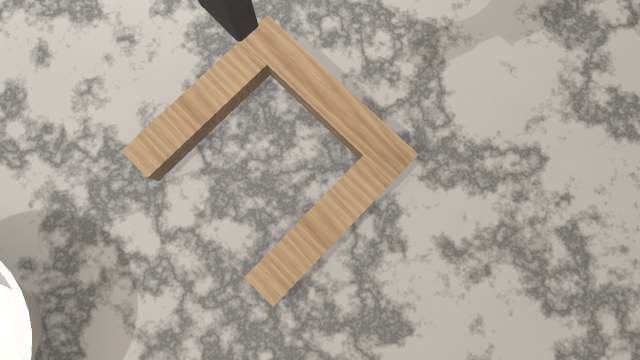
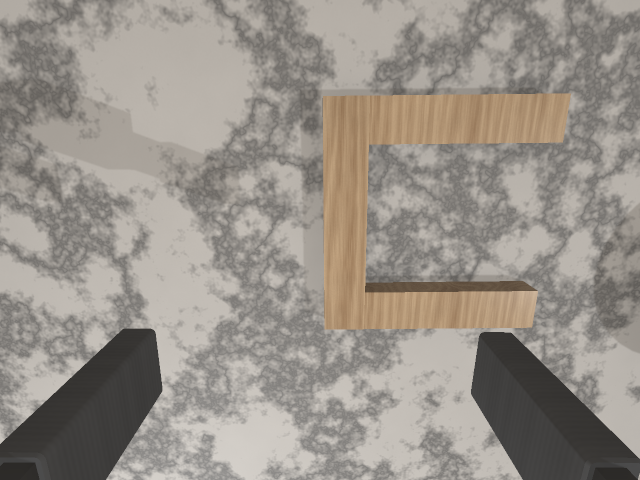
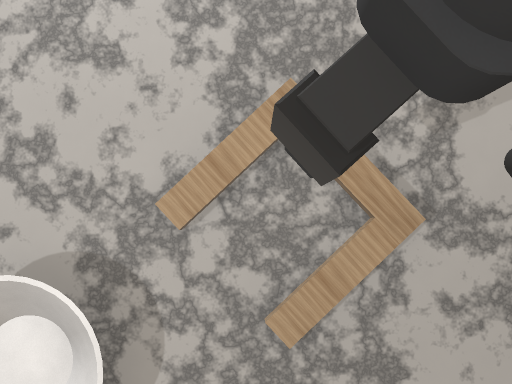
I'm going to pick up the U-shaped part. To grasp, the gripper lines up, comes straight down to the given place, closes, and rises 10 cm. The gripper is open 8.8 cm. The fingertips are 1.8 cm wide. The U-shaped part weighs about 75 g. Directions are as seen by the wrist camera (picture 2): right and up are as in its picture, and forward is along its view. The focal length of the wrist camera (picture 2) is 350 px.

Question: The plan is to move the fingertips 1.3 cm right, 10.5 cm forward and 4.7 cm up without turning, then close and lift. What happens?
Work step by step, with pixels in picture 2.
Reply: Open fingertips: [264, 216] and [416, 218]
Their height above the table: 0.6 cm
Way in: clear.
The fingers overlap it by 0.9 cm from their tips.
Width at the pads: 2.3 cm
Once gripped, the pads press on it head-on.
Weight: about 75 g
Center of mass: [410, 219], 3.9 cm horizontally from the middle of where it's gripped
The pads can hold that.
Answer: It's held firmly, and lifts cleanly.

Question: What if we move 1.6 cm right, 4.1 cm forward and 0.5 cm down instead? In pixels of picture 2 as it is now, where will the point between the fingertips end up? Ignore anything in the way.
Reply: [357, 339]

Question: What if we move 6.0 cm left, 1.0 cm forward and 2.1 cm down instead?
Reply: [124, 420]

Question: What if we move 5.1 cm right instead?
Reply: [500, 362]

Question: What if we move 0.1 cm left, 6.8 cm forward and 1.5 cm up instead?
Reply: [315, 280]

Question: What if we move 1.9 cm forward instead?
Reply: [317, 342]

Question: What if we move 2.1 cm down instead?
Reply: [317, 435]

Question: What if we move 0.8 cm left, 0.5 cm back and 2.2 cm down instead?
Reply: [288, 451]
